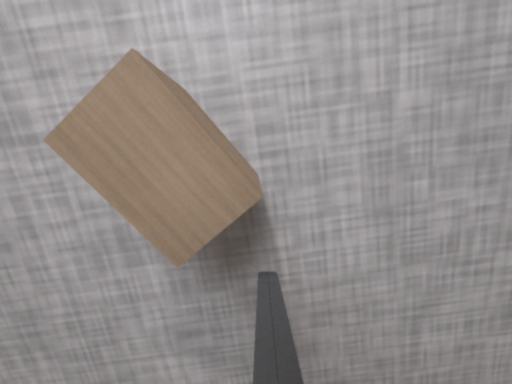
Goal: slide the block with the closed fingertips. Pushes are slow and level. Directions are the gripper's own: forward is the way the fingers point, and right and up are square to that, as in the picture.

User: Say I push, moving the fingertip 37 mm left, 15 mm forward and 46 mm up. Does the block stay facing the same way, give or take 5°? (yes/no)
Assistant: yes

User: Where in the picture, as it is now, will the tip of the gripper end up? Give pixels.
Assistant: [202, 198]

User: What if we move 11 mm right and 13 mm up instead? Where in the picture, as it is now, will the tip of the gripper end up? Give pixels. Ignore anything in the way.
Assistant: [287, 258]

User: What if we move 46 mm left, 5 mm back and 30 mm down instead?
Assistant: [196, 312]

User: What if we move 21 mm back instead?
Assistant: [269, 306]

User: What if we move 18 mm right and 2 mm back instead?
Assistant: [296, 277]
